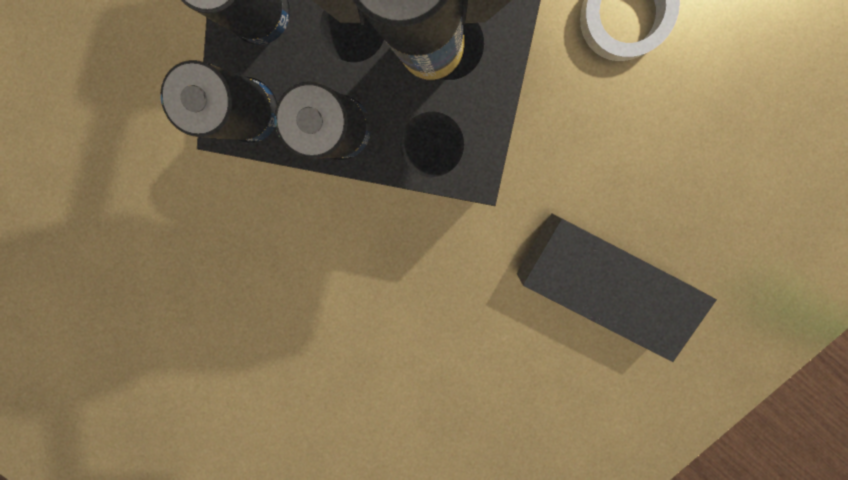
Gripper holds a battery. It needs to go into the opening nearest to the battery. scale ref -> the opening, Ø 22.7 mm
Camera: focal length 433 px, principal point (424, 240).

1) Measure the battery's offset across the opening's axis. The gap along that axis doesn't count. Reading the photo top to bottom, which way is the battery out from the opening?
Toward the bottom
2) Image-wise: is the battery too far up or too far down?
Too far down
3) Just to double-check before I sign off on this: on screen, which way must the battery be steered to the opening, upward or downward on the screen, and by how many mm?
Upward, 1.2 mm
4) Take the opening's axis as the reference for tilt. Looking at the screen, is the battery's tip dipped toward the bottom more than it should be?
No
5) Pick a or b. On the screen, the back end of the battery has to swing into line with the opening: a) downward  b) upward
b
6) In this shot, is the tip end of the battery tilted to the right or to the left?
It's tilted to the right.
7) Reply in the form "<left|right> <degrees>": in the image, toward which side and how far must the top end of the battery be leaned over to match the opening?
right 2
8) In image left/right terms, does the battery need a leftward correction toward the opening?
No
